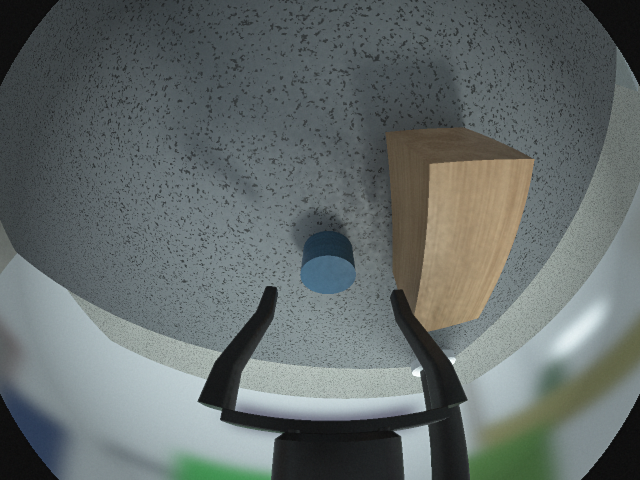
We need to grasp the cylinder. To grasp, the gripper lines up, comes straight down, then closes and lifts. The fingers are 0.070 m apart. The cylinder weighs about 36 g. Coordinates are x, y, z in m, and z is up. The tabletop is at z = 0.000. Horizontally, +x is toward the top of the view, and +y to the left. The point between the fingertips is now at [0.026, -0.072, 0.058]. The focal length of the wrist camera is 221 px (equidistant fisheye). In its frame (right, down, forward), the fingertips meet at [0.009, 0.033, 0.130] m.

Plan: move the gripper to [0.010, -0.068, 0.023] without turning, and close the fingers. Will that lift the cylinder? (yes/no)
yes

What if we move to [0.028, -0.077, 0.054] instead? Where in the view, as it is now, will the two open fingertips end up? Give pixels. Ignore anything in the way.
[285, 284] and [396, 286]

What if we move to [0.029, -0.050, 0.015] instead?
[258, 243] and [351, 246]

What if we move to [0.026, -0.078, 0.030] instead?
[292, 260] and [390, 263]

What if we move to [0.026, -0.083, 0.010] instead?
[302, 242] and [391, 245]

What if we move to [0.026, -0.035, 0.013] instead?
[240, 244] and [330, 248]

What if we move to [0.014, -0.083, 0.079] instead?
[292, 332] and [407, 331]

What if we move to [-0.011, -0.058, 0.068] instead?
[263, 332] and [361, 336]

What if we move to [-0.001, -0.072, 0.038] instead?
[286, 294] and [378, 296]
